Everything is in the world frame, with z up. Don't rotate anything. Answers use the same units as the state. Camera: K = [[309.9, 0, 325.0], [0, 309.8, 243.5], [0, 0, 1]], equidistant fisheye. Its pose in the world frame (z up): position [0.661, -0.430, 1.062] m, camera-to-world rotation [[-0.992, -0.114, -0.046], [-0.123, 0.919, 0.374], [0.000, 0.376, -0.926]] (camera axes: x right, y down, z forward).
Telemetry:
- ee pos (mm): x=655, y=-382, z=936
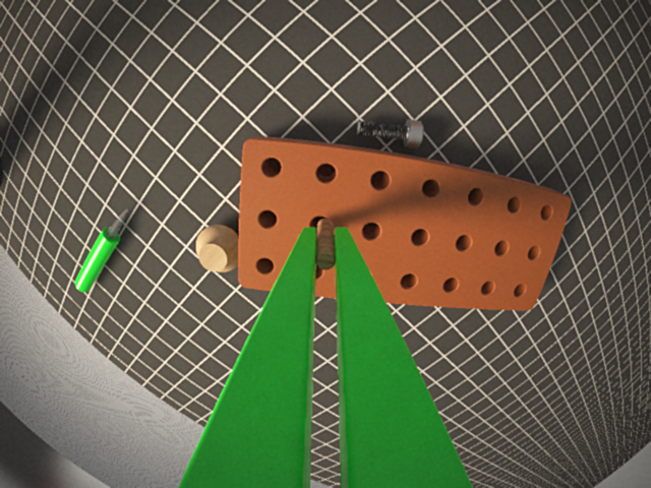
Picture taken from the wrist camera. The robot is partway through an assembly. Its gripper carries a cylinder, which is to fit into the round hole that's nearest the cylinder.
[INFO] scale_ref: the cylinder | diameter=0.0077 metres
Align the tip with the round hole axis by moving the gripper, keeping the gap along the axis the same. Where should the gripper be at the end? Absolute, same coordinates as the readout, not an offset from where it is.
x=658, y=-381, z=936
